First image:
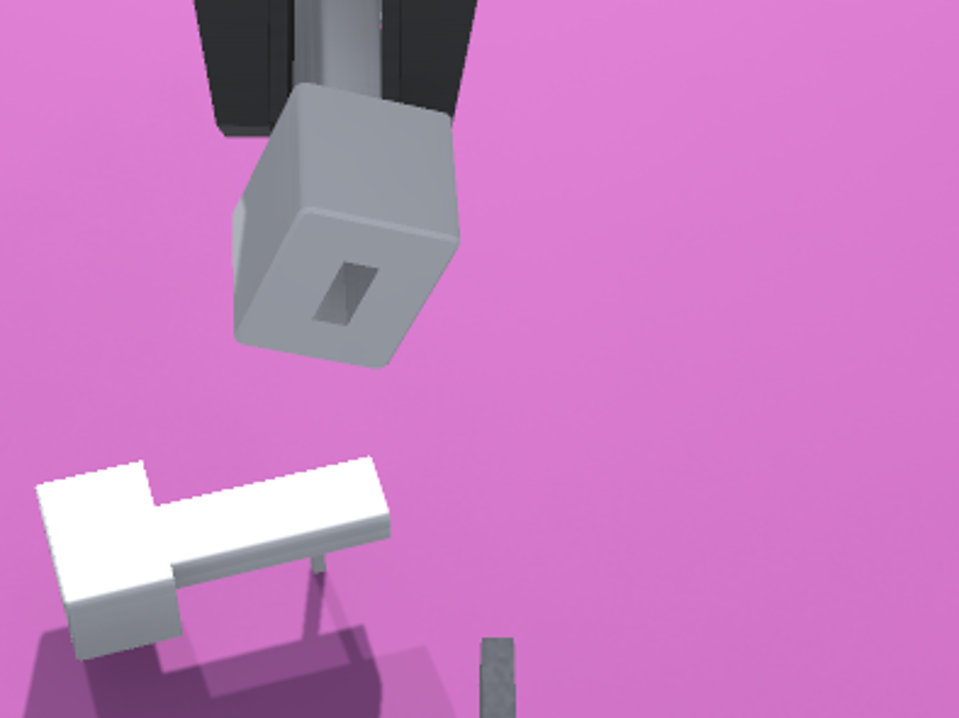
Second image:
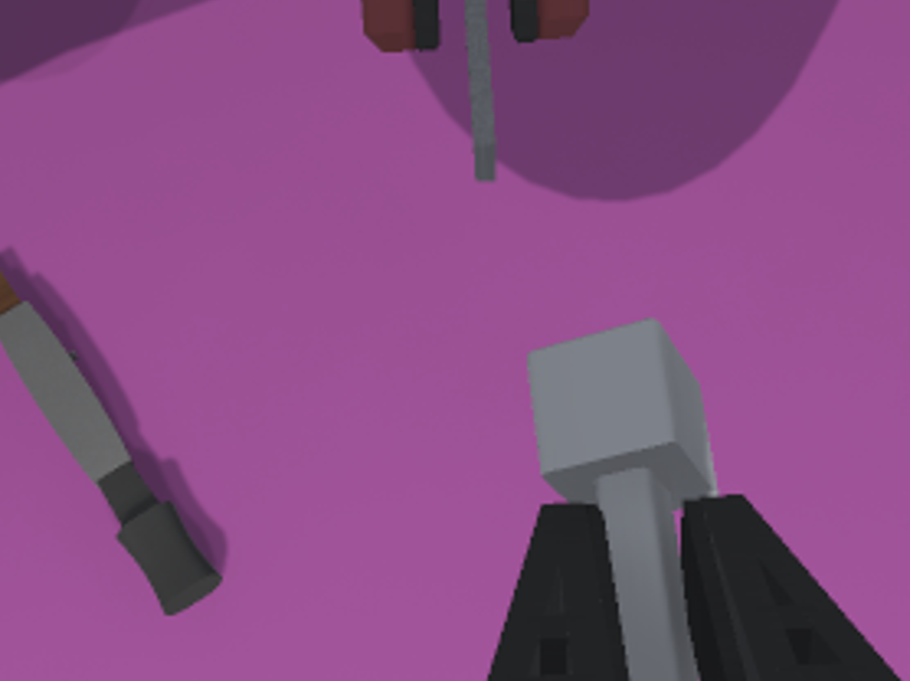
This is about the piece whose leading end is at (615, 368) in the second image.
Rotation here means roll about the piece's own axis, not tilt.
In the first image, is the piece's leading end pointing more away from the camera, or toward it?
toward
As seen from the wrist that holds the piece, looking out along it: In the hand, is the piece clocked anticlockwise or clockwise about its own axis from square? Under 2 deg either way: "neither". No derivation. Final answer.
anticlockwise
